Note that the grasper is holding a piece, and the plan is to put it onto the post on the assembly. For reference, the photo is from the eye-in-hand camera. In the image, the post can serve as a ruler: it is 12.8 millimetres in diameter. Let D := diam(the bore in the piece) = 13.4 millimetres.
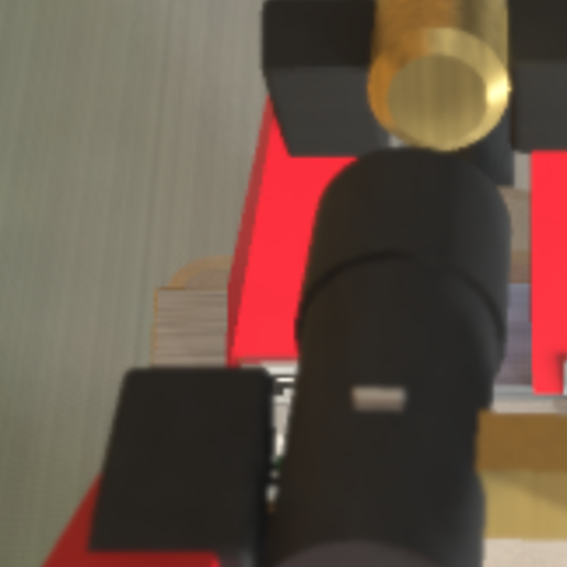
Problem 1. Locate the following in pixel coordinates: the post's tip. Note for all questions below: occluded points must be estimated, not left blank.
[437, 99]
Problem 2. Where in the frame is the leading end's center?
[413, 227]
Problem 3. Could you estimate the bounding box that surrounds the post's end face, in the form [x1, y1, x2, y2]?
[387, 54, 488, 143]
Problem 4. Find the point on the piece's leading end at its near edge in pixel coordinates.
[416, 143]
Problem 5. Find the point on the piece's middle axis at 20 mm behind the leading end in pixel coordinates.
[395, 374]
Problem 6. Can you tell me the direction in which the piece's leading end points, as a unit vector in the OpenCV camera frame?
[0.07, -0.51, 0.86]
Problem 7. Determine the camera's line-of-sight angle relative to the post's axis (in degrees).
29
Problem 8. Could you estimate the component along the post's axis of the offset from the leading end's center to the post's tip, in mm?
15.4
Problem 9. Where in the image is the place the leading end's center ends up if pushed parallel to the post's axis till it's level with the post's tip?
[418, 136]
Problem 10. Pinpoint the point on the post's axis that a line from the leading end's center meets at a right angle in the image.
[434, 188]
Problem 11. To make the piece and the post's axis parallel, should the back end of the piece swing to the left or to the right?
Right
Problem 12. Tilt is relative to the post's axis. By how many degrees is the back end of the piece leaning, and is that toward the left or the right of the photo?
2°, toward the left.
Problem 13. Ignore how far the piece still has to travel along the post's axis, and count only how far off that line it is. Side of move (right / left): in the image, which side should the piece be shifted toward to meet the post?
Right
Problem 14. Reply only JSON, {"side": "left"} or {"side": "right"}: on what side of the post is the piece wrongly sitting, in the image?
{"side": "left"}
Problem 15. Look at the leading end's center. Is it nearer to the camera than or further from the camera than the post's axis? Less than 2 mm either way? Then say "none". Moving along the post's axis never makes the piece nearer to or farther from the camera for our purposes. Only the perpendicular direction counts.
Further
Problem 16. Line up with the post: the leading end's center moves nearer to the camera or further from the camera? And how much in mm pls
4.0 mm nearer
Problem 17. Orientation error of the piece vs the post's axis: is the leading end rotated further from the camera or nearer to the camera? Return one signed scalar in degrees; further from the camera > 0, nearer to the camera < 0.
-2
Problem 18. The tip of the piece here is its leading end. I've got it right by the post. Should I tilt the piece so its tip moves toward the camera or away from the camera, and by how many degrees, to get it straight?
Tip away from the camera, 2°
